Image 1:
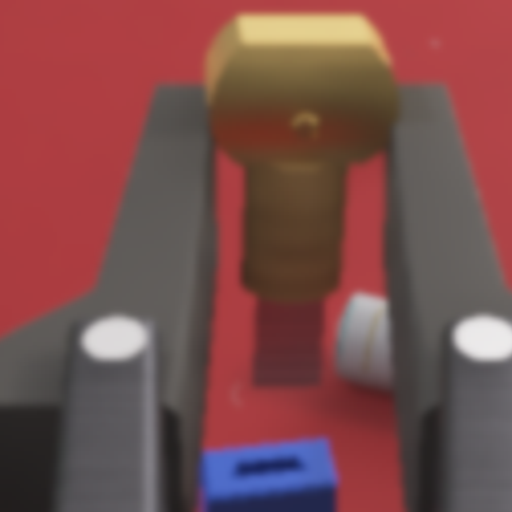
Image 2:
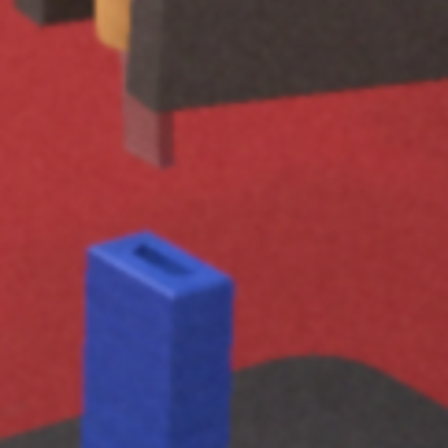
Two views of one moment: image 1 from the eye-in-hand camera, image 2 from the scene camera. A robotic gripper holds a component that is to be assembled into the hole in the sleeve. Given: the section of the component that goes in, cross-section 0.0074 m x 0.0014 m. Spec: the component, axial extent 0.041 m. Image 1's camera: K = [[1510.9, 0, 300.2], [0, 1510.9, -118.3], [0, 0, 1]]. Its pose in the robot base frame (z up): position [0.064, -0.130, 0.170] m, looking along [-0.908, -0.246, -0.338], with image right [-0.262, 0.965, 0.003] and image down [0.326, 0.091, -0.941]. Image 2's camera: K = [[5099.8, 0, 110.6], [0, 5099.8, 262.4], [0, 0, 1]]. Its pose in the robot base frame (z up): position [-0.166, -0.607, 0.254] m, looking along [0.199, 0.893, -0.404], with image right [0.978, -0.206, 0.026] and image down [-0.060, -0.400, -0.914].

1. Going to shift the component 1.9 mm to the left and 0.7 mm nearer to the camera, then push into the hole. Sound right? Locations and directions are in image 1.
Not yet. Swing the component's upper end 3° to the left and 2° nearer to the camera, pivoting on its bottom. Turn it 3° anticlockwise, as seen from its upper end. Then make that move, and slide it straight in.
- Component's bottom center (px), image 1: (285, 383)
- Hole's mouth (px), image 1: (268, 466)
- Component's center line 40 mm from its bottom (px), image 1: (303, 36)
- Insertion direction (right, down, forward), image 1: [0.00, 0.94, 0.34]
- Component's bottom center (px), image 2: (147, 157)
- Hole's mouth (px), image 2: (160, 261)
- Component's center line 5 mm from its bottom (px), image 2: (146, 109)
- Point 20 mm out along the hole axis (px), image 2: (166, 69)
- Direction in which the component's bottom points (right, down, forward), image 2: [0.03, 0.92, 0.39]
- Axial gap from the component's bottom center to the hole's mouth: 10.2 mm
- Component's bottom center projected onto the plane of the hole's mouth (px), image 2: (144, 255)
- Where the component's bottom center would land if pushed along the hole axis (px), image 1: (285, 461)
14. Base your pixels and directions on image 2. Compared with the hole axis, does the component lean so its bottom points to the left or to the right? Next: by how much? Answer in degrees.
Right, 3°
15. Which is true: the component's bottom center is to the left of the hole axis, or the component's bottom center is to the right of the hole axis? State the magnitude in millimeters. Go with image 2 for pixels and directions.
Left, 1.5 mm
